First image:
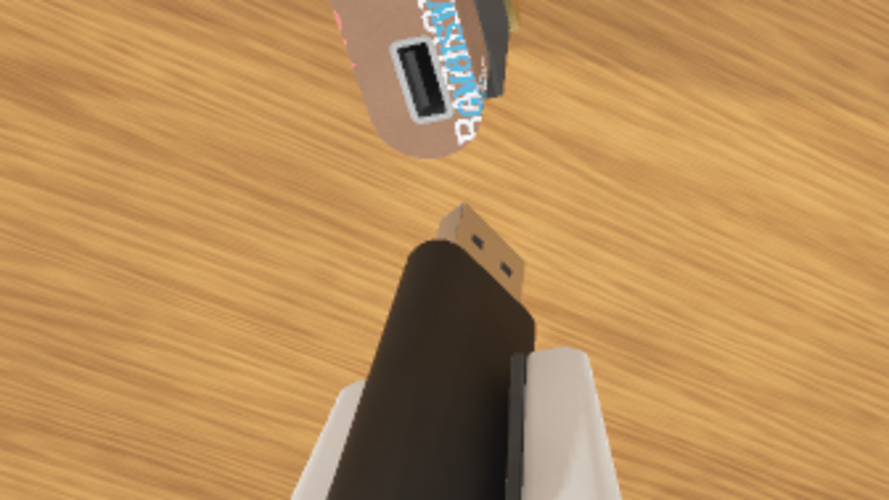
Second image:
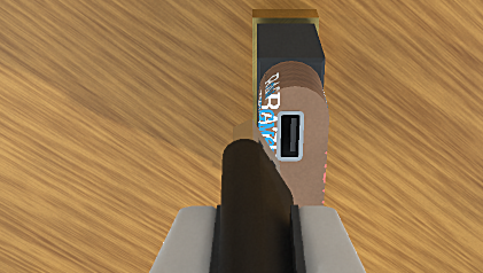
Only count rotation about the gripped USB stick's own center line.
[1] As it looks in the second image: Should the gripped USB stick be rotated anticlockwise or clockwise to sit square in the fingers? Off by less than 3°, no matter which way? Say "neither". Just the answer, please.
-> clockwise
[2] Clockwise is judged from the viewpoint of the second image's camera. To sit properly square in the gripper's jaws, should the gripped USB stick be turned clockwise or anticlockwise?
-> clockwise
